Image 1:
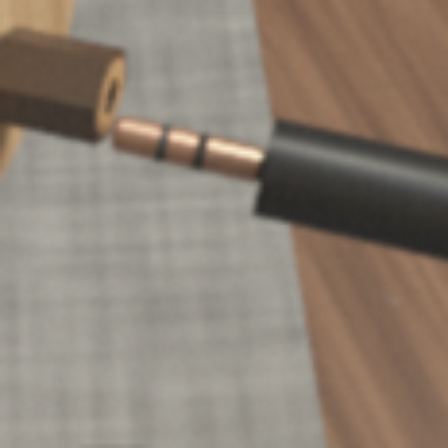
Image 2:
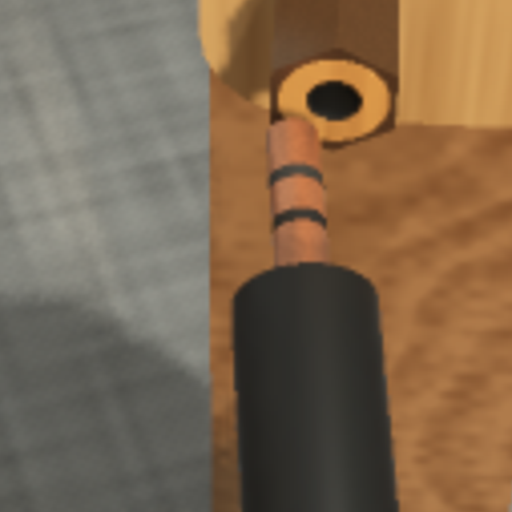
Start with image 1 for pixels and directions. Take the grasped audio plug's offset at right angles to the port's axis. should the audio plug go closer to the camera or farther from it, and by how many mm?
farther from the camera, 0.6 mm
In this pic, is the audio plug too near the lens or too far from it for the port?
Too near
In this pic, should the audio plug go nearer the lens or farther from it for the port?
Farther
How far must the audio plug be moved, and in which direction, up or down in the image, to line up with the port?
3.1 mm up
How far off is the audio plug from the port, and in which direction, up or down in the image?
3.1 mm down
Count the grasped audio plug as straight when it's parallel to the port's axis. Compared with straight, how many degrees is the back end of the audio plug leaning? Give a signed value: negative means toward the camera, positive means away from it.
+8°
